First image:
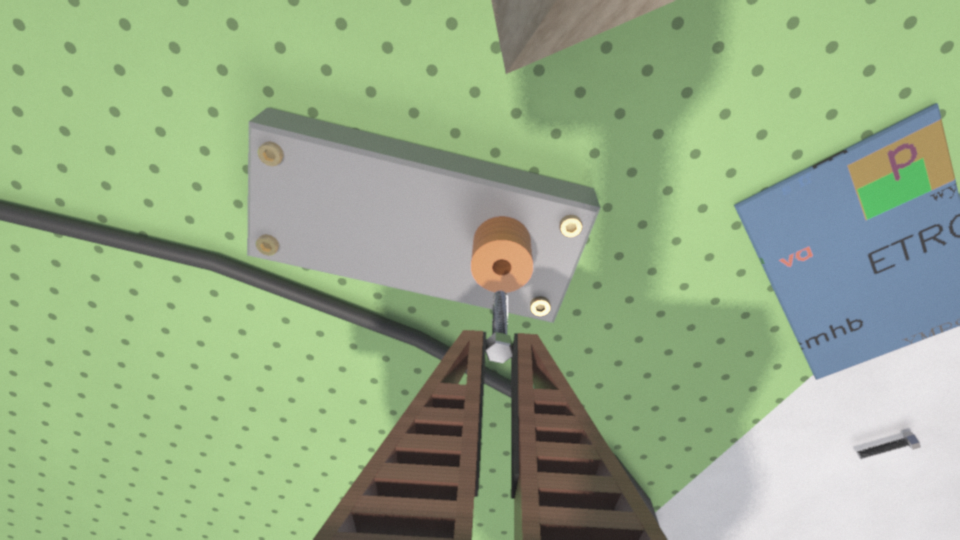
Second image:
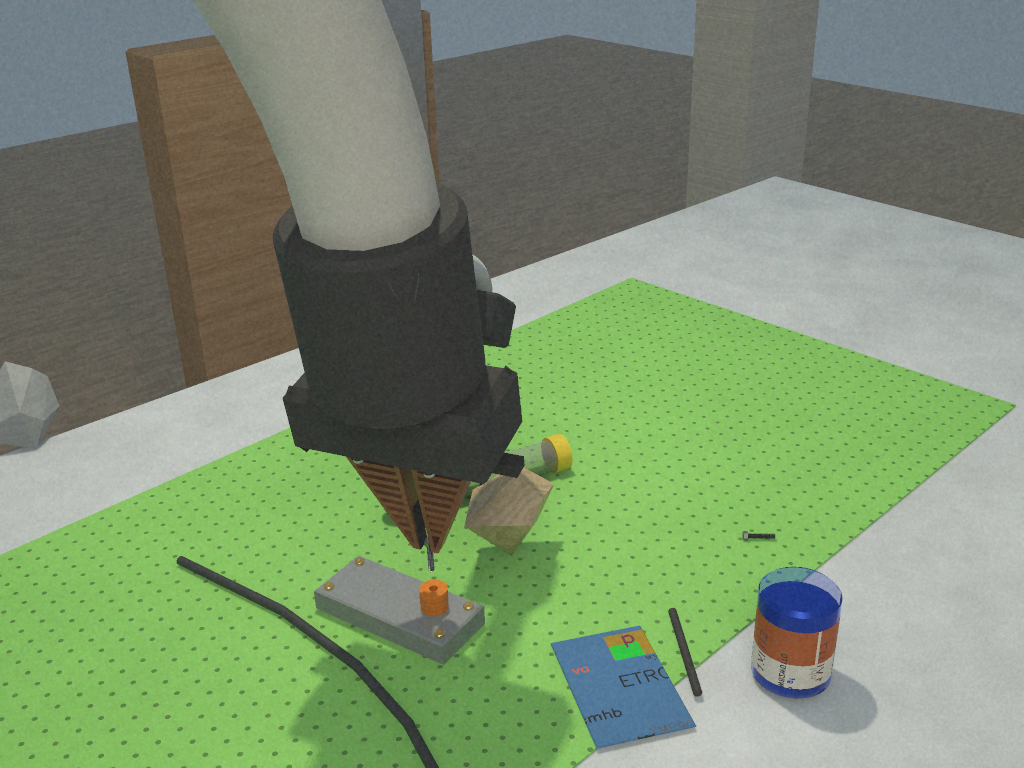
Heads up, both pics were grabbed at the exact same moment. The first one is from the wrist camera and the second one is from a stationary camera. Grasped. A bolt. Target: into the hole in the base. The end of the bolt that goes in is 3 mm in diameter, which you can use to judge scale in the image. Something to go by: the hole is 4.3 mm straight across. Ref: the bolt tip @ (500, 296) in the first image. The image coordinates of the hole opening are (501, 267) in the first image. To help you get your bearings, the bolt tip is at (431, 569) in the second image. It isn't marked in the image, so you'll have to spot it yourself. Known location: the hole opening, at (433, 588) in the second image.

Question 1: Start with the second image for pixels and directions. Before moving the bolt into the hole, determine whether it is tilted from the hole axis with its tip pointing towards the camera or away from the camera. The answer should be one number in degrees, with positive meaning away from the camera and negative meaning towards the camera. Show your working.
Tip at (431, 569)
10 mm back along its center line: (430, 552)
If it were straight, that would be at (430, 552)
The difference has a component of 0.1 px away from the camera
At about 1.25 px/mm, that's 0.1 / 1.25 = 0.1 mm
Its back end leans asin(0.1 / 10) = 1° that way, so its tip points towards the camera
Answer: -1

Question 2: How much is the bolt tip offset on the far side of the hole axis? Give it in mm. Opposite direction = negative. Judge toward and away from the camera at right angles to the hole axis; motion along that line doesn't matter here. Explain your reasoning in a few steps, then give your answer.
The second image: tip at (431, 569), hole at (433, 588)
The first image: tip at (500, 296), hole at (501, 267)
Let g be the gap along the axis, d the offset away from the second image's camera, and s the offset to the right in the second image
s ≈ -0.2 mm
In the second image it looks 8.7 mm out along the axis: 0.79 g + 0.61 d = 8.7
In the first image it looks 5.8 mm out along the axis: 0.53 g - 0.77 d - 0.35 s = 5.8
Solving: g = 10.9 mm, d = 0.1 mm
Answer: 0.1
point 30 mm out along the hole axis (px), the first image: (501, 359)
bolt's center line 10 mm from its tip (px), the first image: (499, 326)
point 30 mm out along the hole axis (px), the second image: (429, 537)
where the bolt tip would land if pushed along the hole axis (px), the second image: (432, 588)
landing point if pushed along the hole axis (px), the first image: (500, 267)
